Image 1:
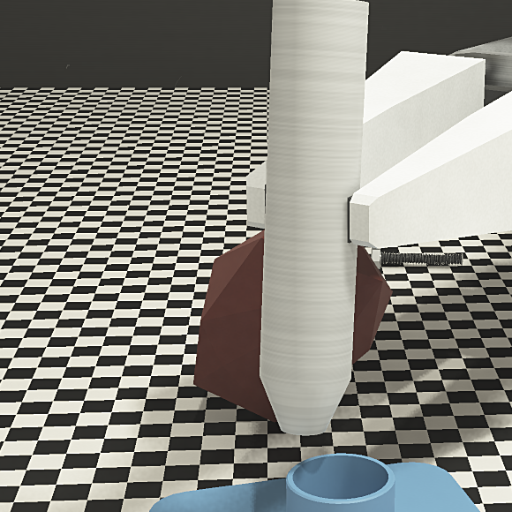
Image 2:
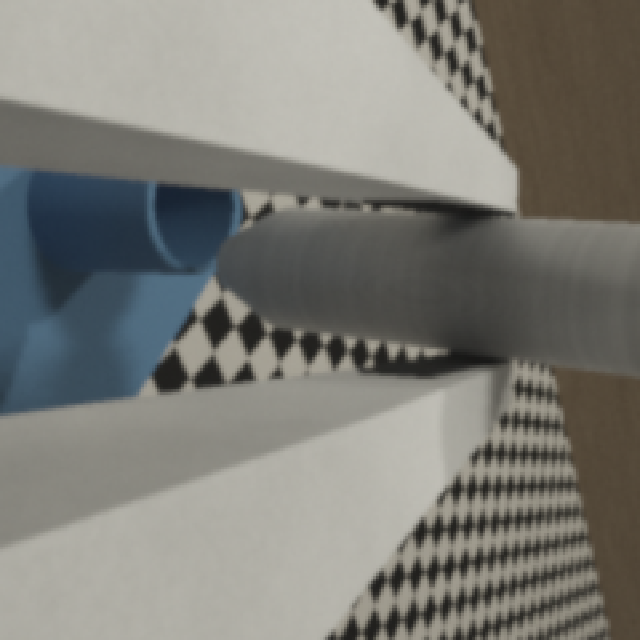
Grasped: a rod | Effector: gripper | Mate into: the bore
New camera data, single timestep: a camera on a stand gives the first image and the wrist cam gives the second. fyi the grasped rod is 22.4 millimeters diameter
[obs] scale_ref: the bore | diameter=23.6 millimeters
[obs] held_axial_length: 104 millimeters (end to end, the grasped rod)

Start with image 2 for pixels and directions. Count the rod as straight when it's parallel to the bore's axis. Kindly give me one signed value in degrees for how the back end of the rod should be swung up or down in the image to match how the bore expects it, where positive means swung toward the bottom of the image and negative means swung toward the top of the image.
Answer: -2°
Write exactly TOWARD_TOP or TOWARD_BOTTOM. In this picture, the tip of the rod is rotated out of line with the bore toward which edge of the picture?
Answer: TOWARD_TOP
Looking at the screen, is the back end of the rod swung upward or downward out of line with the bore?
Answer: downward
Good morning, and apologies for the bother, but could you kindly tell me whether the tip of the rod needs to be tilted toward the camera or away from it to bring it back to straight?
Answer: Toward
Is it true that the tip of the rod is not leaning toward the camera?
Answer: Yes
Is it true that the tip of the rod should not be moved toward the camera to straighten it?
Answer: No
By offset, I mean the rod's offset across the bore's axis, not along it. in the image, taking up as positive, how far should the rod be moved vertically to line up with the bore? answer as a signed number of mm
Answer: +10.8 mm
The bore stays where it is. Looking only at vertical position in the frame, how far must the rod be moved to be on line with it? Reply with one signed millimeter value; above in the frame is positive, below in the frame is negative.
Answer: +10.8 mm
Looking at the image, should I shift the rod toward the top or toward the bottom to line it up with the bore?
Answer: Shift it toward the top of the image.
